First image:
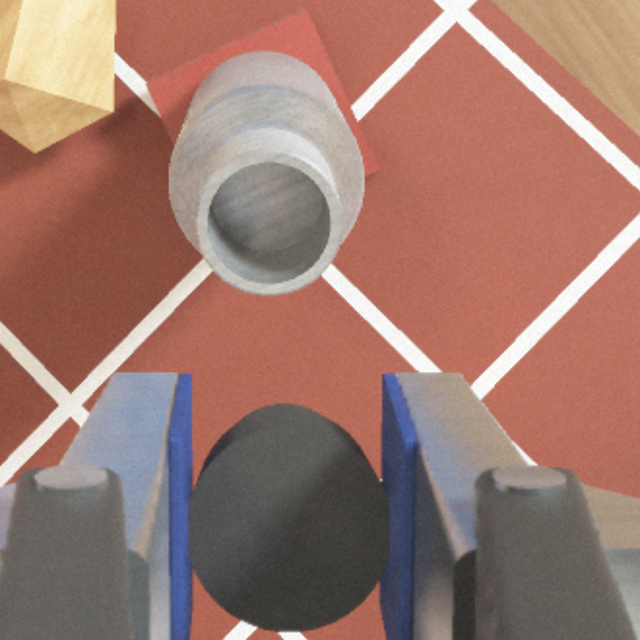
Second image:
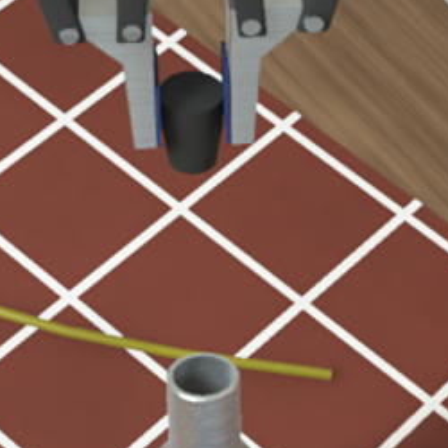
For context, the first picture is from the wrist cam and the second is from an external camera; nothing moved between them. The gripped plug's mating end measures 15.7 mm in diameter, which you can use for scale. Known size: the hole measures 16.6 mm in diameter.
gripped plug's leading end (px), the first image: (284, 469)
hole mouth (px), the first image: (269, 223)
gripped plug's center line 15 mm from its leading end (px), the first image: (287, 507)
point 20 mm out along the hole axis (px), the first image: (270, 253)
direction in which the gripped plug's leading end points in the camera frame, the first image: [0.00, -0.03, 1.00]
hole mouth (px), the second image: (202, 375)
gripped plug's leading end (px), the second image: (192, 158)
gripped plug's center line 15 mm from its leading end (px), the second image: (191, 114)
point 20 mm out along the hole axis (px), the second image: (201, 318)
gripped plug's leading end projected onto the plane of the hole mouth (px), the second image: (198, 347)
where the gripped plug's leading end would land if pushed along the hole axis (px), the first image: (274, 311)
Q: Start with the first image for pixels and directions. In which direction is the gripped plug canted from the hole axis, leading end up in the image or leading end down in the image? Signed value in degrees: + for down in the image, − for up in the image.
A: 7
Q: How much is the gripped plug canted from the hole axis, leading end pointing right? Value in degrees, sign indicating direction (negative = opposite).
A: 0
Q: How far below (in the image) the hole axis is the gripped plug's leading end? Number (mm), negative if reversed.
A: 12.0
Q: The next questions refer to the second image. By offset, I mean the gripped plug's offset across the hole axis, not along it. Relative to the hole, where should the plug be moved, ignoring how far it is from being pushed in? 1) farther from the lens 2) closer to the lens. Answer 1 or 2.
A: 2
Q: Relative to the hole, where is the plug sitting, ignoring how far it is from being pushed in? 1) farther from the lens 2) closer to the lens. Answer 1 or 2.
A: 1
